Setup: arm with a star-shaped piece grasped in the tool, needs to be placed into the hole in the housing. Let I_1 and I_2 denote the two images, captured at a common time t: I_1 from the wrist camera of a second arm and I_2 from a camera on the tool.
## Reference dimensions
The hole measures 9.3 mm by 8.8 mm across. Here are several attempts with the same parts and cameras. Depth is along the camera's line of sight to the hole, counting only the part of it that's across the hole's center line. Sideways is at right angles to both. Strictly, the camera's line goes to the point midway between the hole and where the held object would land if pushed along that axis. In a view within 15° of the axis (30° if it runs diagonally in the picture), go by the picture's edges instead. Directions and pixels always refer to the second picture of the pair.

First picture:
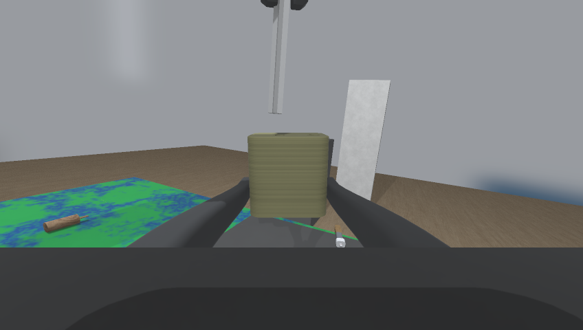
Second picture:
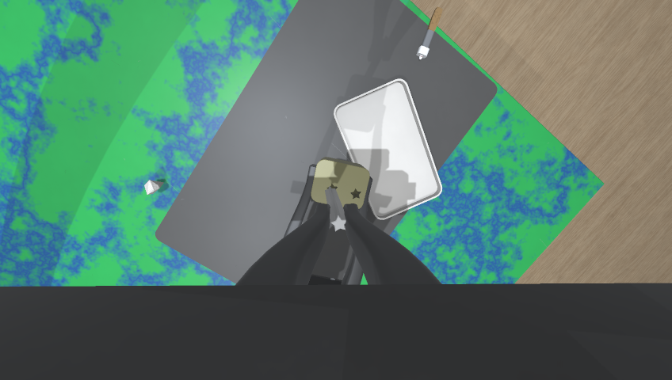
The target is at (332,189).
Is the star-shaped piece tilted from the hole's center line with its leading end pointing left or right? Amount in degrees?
left, 4 degrees

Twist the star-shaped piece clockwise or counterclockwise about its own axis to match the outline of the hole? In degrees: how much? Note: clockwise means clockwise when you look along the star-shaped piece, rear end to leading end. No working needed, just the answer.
clockwise, 2 degrees

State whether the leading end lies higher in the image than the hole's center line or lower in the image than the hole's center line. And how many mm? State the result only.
higher, 0.6 mm

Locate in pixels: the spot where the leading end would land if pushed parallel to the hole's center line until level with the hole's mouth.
(330,188)

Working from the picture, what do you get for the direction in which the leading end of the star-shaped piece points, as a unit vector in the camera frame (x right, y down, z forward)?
[-0.06, -0.21, 0.98]

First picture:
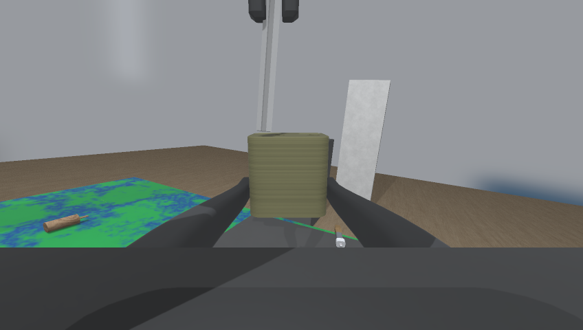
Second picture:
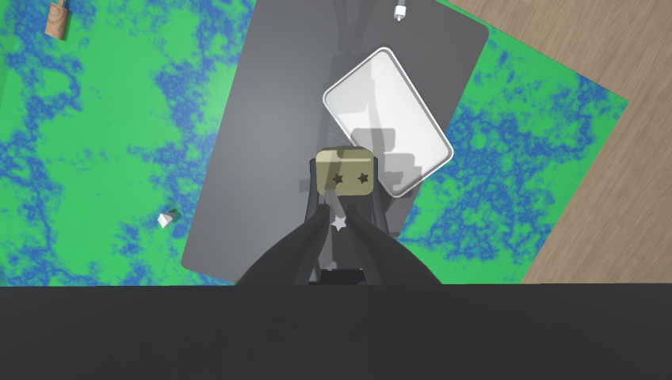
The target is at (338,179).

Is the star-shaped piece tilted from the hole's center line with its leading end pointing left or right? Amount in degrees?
left, 5 degrees

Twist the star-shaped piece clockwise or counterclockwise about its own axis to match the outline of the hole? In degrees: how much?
clockwise, 6 degrees

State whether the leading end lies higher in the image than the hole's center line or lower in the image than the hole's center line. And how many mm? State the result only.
lower, 9.9 mm

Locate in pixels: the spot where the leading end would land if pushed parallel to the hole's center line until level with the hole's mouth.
(329,191)

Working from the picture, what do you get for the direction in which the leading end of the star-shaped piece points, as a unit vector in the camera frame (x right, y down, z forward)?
[-0.07, -0.19, 0.98]

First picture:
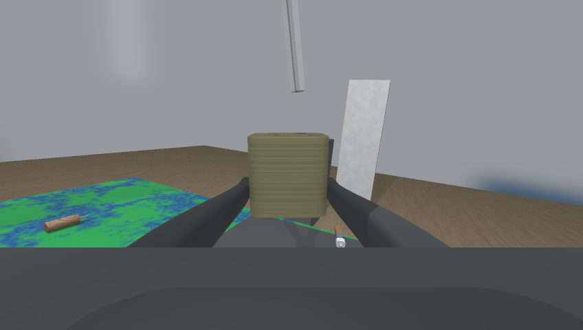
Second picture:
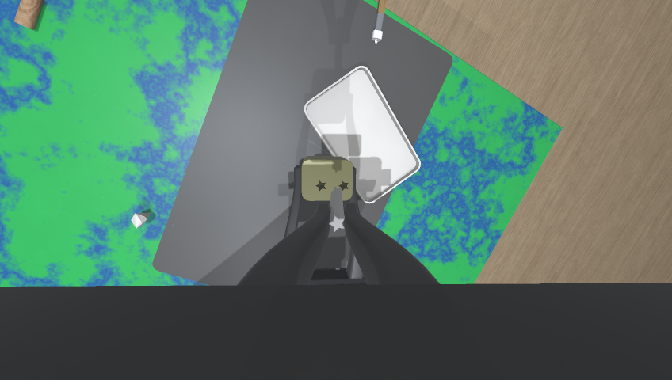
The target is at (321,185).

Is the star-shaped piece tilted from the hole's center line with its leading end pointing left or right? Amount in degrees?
right, 6 degrees

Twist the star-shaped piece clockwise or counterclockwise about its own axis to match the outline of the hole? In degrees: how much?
clockwise, 2 degrees

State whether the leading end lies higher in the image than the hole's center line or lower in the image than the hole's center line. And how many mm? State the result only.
lower, 0.2 mm

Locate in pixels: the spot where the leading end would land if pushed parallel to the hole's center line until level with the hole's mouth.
(333,185)

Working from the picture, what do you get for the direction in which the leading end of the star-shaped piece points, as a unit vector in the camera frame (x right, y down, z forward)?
[0.01, -0.20, 0.98]

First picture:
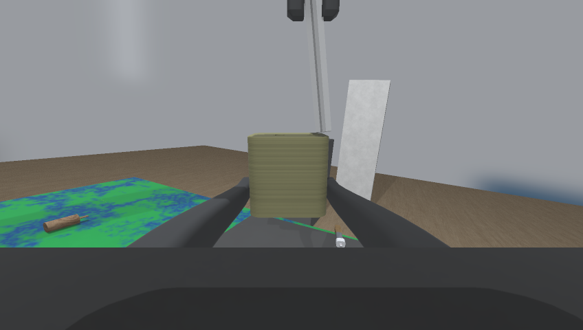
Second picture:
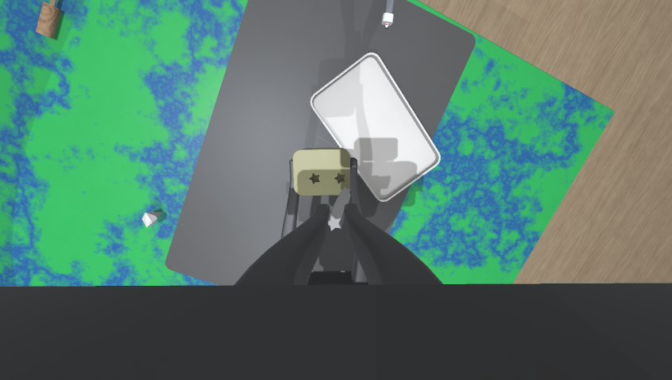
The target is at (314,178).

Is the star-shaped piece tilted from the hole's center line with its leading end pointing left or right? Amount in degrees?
right, 6 degrees

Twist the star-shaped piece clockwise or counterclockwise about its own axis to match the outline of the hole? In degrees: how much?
0 degrees

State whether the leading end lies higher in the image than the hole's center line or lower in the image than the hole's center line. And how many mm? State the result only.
lower, 9.9 mm

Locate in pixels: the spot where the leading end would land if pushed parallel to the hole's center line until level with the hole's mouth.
(346,191)

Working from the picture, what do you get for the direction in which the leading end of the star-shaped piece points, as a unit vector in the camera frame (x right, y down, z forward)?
[0.13, -0.19, 0.97]

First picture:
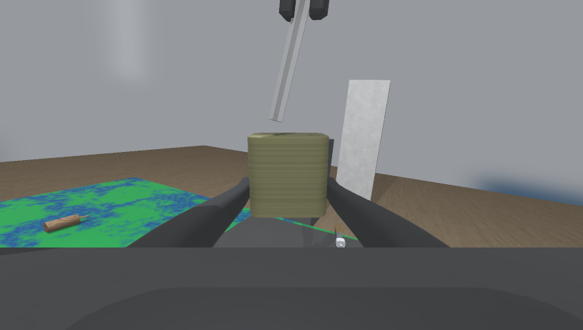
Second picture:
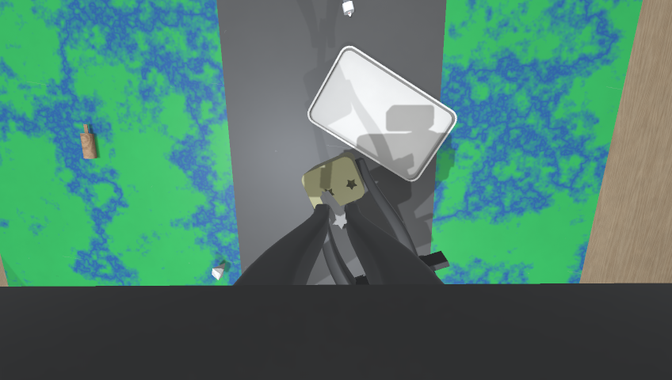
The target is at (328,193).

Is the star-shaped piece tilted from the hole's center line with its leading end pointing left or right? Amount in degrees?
left, 9 degrees

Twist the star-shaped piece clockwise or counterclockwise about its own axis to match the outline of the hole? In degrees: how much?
counterclockwise, 1 degree

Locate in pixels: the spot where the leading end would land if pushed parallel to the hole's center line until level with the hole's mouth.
(326,192)

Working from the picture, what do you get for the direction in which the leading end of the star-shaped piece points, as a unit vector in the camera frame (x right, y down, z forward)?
[-0.12, -0.15, 0.98]
